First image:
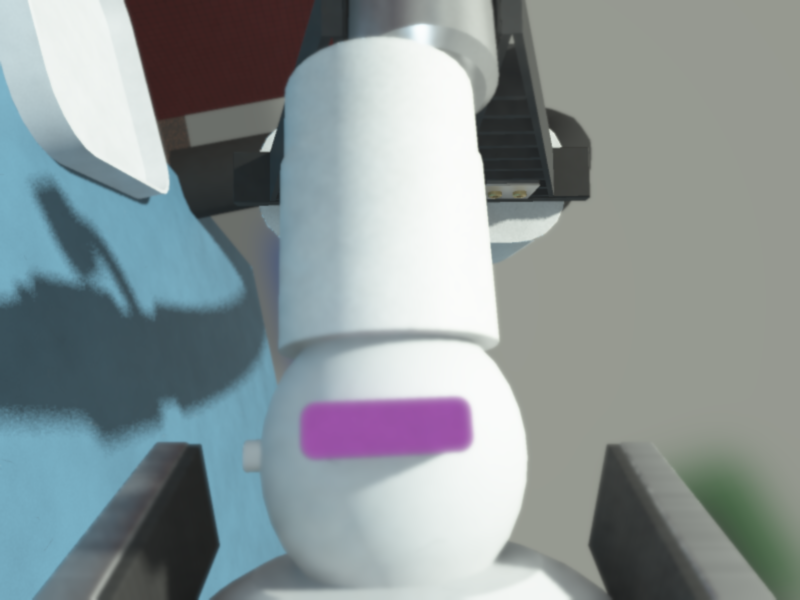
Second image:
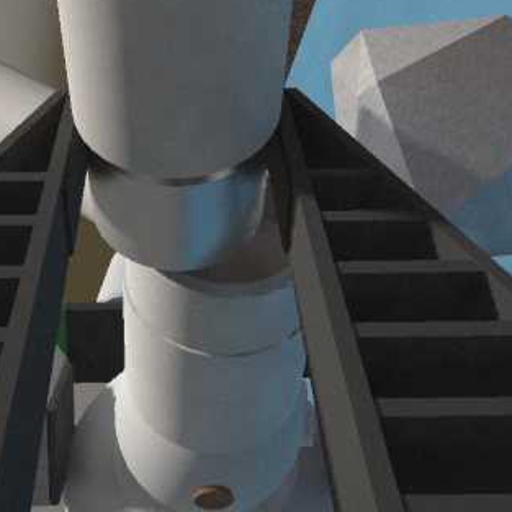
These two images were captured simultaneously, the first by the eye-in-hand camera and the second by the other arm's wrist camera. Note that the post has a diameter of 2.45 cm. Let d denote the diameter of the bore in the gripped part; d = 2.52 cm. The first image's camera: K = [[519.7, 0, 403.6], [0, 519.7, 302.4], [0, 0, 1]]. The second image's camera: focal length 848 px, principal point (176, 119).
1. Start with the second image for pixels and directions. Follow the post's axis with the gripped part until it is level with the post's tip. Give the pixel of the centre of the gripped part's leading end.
(226, 208)

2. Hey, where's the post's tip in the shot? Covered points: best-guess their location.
(177, 209)

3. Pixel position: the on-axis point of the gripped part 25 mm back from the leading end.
(217, 318)

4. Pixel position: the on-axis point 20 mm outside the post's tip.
(178, 289)

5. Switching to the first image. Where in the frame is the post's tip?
(422, 95)

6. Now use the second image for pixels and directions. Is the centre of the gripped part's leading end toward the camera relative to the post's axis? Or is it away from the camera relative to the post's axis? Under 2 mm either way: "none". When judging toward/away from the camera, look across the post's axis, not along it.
none

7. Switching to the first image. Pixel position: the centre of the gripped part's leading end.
(379, 103)

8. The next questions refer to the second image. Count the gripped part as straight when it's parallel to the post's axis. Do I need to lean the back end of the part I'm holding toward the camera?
No.

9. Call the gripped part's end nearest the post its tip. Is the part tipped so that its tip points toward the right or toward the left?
Its tip points toward the right.

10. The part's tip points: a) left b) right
b

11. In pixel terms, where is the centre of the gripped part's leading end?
(226, 215)

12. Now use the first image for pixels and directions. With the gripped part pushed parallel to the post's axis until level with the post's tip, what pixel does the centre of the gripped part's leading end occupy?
(379, 96)

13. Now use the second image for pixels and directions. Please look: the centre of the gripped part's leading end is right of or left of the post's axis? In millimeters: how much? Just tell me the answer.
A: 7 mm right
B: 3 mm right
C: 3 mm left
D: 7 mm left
A

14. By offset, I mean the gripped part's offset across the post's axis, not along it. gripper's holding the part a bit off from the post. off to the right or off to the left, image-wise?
to the right

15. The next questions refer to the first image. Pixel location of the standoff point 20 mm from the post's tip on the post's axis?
(426, 205)

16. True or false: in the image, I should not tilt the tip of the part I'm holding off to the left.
True

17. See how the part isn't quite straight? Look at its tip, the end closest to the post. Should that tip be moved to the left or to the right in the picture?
Right
